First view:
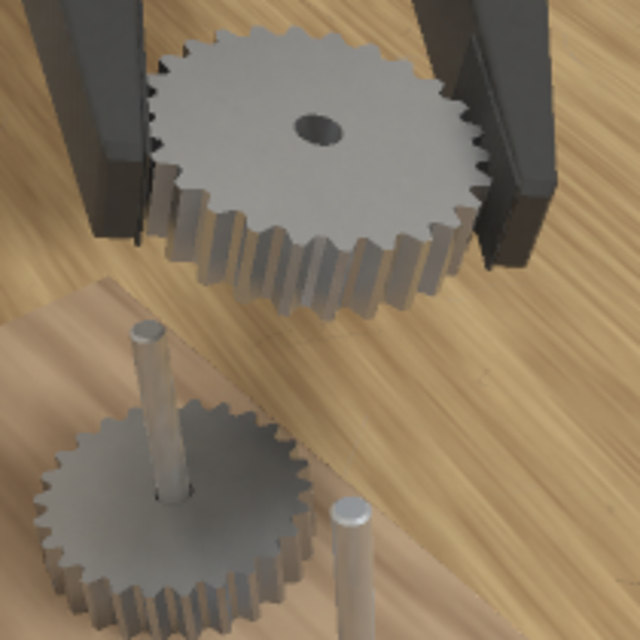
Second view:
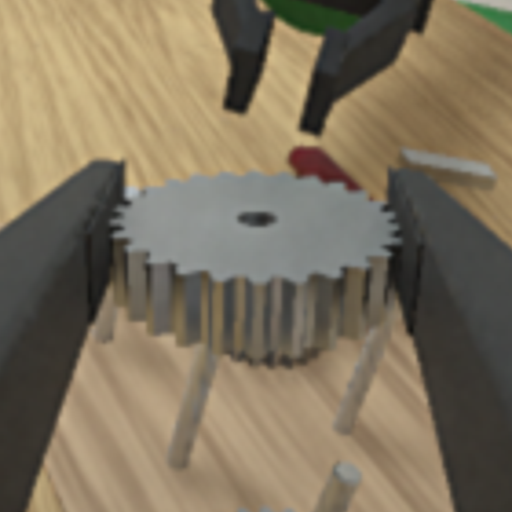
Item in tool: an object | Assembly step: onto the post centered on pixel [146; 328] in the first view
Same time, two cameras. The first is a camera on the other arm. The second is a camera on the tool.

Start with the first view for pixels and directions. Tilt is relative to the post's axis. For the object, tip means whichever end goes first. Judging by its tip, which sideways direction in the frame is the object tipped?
Left

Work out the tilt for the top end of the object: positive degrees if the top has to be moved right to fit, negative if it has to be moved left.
-12°

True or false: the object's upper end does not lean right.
false

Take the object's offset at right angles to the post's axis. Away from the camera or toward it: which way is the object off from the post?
toward

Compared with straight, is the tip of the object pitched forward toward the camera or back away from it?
The tip is pitched back away from the camera.

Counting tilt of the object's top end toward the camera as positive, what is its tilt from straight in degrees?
6°

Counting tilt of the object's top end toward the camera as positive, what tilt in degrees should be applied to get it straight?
-6°

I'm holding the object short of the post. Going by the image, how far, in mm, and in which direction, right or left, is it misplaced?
26 mm, right
